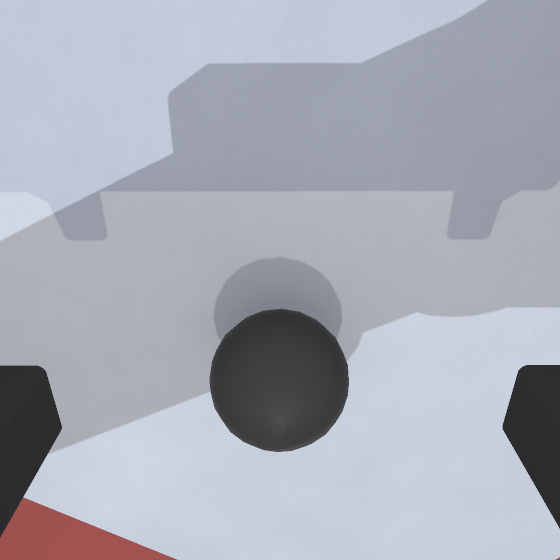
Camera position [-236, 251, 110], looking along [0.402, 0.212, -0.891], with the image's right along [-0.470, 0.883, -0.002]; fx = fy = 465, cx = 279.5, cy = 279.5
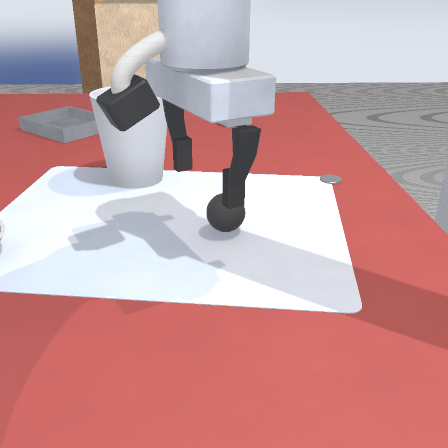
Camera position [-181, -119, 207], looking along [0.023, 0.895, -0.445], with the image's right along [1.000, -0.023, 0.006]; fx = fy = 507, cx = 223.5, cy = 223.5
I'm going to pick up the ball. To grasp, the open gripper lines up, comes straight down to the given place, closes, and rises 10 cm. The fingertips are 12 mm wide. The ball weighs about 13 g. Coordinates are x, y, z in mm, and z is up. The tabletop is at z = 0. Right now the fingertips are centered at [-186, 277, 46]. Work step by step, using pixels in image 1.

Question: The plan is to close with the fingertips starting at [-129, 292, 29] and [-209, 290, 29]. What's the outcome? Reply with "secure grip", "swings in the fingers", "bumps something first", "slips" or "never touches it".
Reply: Open fingertips: [229, 522] and [395, 284]
Their height above the table: 29 mm
Way in: clear.
The fingers overlap it by 6 mm from their tips.
They meet a corner or a slope.
That's too steep for friction to hold.
Answer: slips
